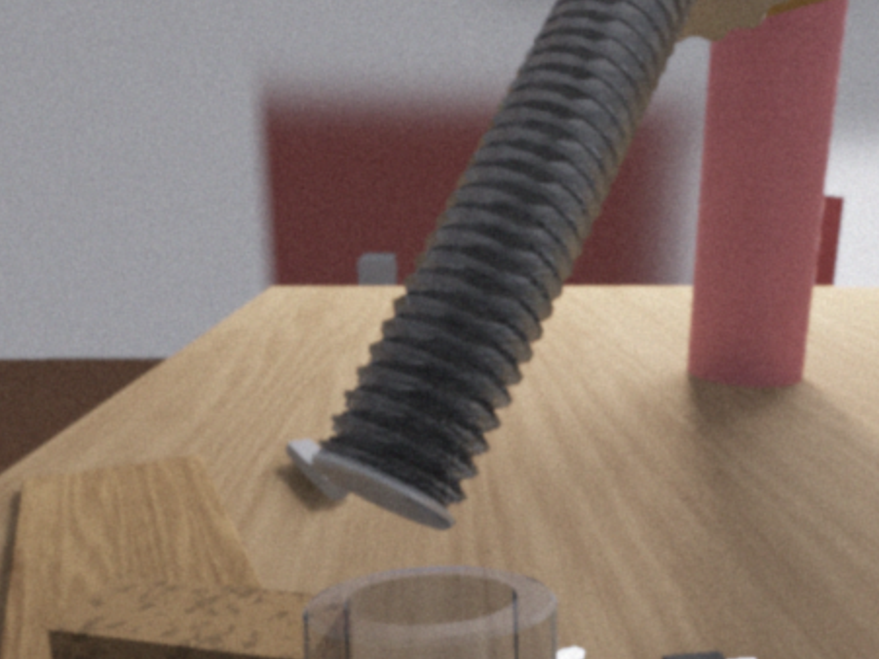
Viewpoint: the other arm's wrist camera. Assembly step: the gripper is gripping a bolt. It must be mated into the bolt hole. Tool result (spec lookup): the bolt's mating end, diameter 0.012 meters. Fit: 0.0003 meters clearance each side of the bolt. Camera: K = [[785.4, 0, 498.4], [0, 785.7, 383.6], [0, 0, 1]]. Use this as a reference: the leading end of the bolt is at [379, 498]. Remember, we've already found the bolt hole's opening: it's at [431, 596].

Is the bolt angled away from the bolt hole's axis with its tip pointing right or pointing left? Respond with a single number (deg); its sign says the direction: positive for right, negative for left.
-28
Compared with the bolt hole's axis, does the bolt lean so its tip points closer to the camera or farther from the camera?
closer
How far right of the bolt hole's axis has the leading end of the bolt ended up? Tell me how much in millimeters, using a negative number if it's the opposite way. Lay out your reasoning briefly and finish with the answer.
Tip at [379, 498], bolt hole at [431, 596]
Gap along the axis ≈ 7.5 mm
Pushed straight in, it lands at [382, 599]
Its miss has a component of 49.1 px left
Scale that way ≈ 13.65 px/mm
Offset = 49.1 / 13.65 = 3.6 mm
Answer: -3.6
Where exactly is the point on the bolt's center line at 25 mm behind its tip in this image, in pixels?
[515, 226]
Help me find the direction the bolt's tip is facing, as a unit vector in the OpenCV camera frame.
[-0.41, 0.86, -0.31]
